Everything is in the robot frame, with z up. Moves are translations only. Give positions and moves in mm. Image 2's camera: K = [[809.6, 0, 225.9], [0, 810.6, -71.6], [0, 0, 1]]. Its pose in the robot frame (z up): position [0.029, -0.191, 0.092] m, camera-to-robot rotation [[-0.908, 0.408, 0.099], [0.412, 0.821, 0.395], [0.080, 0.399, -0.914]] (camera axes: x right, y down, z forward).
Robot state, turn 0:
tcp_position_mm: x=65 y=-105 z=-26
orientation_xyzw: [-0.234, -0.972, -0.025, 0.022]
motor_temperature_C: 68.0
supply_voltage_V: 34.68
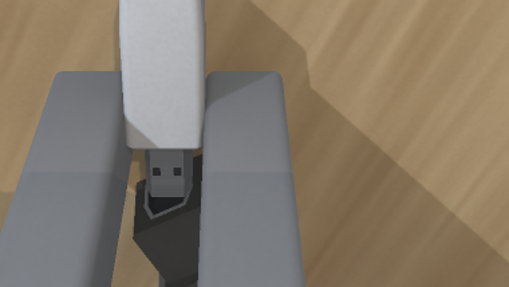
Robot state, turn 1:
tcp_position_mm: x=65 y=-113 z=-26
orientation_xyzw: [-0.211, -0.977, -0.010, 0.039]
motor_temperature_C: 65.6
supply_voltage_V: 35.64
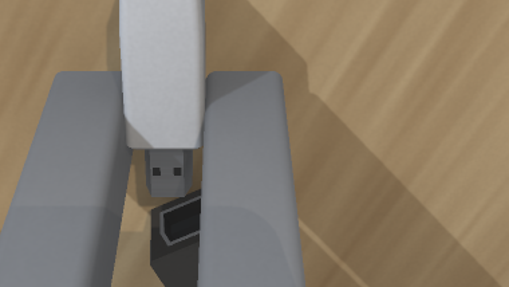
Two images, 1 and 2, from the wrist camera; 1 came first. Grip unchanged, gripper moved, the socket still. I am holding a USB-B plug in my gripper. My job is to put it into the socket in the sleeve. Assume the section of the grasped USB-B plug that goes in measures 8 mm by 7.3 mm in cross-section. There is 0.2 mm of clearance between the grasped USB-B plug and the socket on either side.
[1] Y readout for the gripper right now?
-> -113 mm
